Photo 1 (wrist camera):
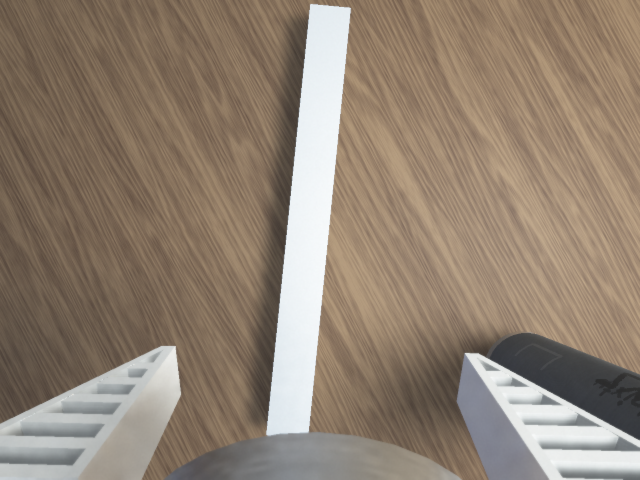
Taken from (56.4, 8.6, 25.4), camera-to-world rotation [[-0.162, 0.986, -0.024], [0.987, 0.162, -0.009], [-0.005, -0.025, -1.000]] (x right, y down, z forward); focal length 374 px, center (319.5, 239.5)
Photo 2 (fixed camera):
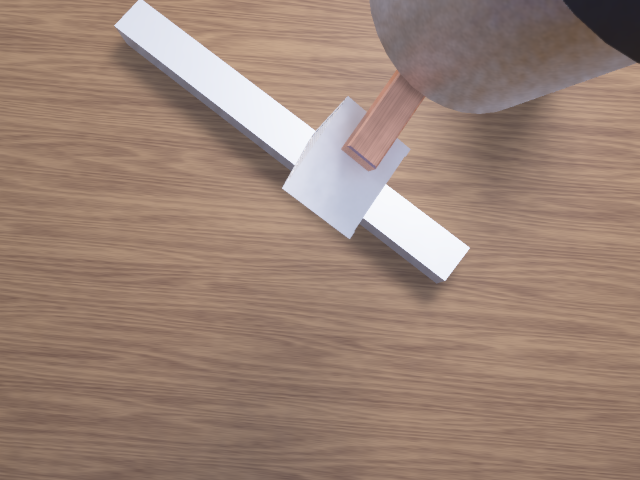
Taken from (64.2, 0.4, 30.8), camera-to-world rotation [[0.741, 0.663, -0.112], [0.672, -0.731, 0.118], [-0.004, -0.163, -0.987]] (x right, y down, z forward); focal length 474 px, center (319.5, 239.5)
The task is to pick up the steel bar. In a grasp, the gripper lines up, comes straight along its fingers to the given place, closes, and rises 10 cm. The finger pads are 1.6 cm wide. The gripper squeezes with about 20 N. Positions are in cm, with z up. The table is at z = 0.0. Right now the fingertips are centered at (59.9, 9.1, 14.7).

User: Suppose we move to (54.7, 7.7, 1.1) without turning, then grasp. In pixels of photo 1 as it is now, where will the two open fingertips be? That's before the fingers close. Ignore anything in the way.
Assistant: (251, 219) and (374, 222)

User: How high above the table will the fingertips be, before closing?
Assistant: 1.1 cm

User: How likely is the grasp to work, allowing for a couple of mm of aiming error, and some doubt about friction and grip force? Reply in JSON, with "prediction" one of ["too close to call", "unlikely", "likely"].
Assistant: {"prediction": "likely"}
